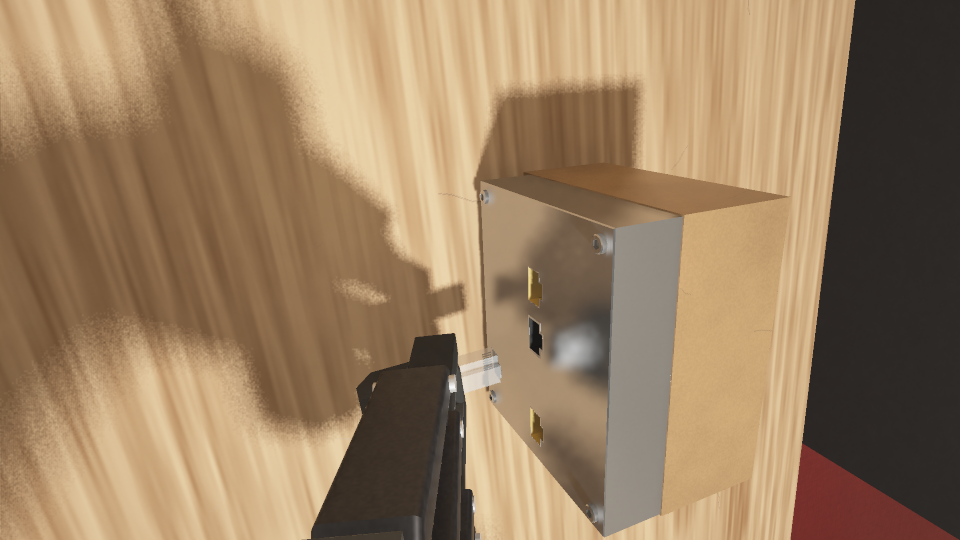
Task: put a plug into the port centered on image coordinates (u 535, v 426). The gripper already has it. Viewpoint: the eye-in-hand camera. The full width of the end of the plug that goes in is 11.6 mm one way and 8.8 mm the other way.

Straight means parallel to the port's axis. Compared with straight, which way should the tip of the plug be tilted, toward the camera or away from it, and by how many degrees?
Away from the camera, 7°

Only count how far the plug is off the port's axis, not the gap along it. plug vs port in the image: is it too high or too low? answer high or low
high

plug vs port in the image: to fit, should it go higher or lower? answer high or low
low

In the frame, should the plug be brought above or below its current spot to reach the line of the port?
Below
